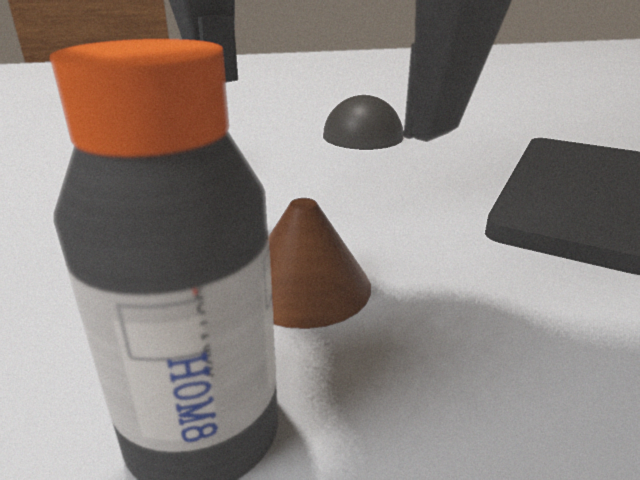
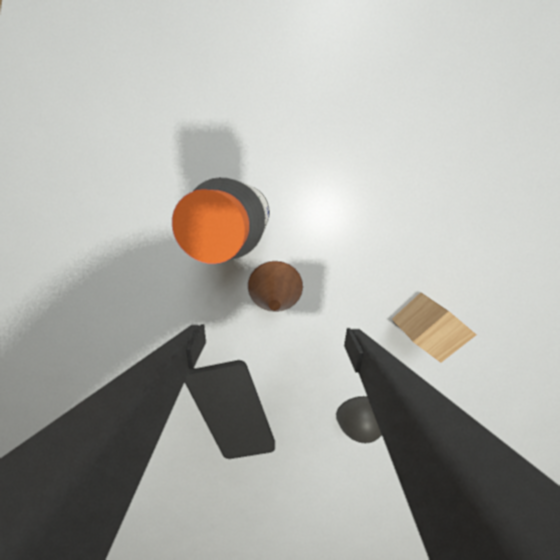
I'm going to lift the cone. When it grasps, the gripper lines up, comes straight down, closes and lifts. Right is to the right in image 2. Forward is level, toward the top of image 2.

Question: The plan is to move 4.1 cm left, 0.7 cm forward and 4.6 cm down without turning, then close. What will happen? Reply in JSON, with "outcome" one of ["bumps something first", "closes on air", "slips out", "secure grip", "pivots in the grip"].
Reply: {"outcome": "bumps something first"}

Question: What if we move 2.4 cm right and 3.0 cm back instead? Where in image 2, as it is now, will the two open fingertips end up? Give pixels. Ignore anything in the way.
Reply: [247, 372] and [375, 374]

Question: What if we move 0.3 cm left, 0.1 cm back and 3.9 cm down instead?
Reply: [217, 304] and [326, 307]

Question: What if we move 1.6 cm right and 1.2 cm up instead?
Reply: [227, 346] and [378, 349]

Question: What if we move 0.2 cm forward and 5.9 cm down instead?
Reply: [227, 290] and [325, 292]

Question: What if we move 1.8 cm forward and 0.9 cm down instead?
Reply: [206, 299] and [343, 303]

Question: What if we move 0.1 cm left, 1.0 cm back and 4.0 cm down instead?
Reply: [221, 314] and [327, 316]
